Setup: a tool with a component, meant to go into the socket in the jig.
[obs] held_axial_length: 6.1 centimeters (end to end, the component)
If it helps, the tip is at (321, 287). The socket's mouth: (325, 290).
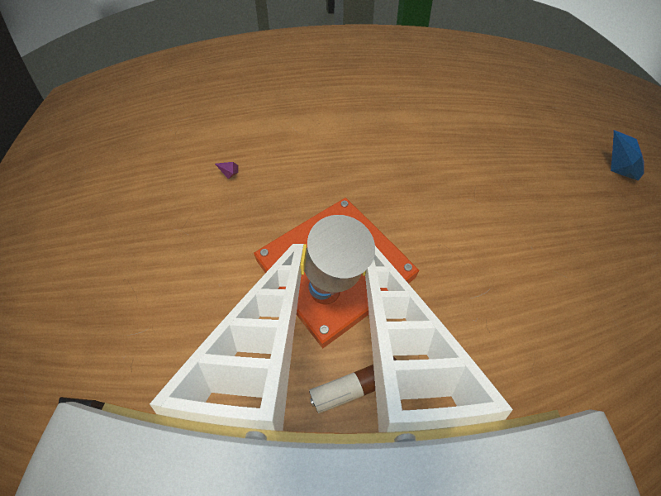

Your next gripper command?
Tilt the component's top 9° left and 9° to the far side, pivoting on its tip. Move the component 0.0023 m right and 0.0012 m to the near side. Then slide it straight in.

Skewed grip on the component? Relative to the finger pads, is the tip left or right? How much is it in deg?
10° left

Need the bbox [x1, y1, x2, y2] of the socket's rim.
[311, 278, 338, 303]

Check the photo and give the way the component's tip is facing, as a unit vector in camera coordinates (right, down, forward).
[-0.17, 0.39, 0.91]

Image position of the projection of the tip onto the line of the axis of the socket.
(325, 289)

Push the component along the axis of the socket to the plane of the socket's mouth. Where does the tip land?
(321, 289)

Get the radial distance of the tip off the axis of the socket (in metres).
0.0026
